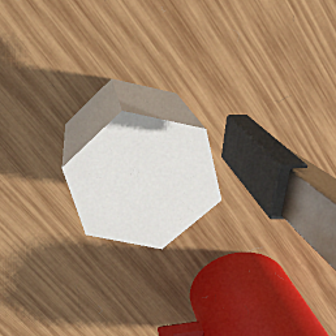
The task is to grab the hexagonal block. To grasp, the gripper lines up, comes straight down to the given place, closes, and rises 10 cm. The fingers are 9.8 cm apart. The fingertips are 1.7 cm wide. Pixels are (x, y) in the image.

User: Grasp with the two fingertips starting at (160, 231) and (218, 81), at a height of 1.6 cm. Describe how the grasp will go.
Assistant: It slips out as the fingers close.
